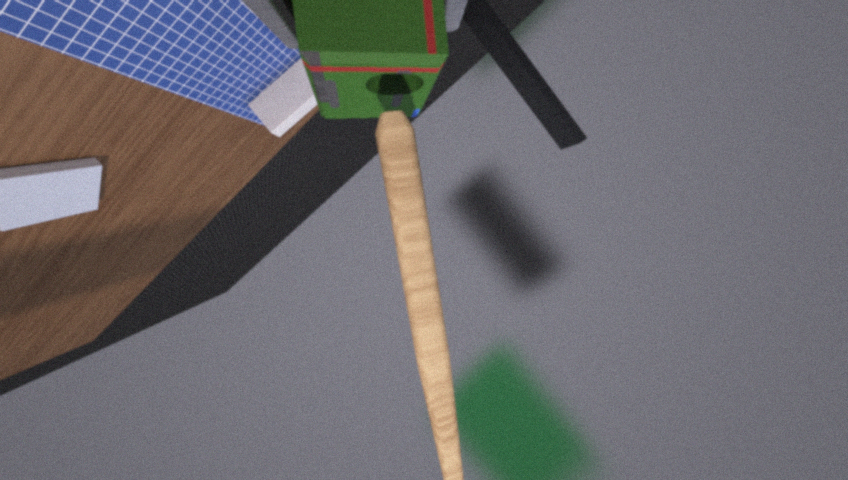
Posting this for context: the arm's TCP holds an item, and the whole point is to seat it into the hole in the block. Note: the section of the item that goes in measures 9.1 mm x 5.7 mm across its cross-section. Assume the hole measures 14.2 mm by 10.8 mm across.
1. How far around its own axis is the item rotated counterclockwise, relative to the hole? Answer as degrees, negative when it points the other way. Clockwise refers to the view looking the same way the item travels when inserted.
-4
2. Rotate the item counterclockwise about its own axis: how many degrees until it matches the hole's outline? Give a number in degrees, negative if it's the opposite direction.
4
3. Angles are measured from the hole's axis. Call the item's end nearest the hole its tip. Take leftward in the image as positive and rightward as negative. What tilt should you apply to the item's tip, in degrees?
-4°
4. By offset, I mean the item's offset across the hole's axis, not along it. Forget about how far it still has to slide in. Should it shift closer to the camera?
No
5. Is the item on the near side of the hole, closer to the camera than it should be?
Yes
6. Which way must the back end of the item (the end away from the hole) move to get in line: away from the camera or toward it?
Toward it
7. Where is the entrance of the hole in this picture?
(395,84)
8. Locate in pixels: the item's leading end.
(391,113)
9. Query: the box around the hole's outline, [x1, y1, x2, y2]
[365, 73, 423, 94]
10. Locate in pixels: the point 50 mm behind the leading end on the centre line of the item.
(426,315)
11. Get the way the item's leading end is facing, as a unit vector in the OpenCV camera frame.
[-0.16, -0.97, -0.19]
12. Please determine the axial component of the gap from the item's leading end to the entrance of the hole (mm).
8.7 mm
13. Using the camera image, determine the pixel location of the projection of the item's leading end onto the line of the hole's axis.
(398,121)
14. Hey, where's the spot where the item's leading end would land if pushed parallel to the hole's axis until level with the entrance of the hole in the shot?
(387,73)
